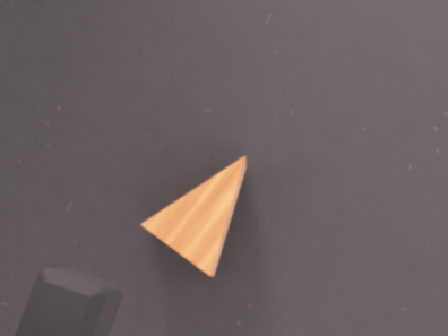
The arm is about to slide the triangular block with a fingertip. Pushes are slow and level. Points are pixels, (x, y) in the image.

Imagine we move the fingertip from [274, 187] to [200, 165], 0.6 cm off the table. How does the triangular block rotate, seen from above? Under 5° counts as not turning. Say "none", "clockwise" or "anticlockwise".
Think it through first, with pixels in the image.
In the image, it goes mostly left.
The center of mass is at [201, 221].
The push's line passes above the center of mass.
Pushing left, above the center of mass, turns it counterclockwise.
Answer: anticlockwise
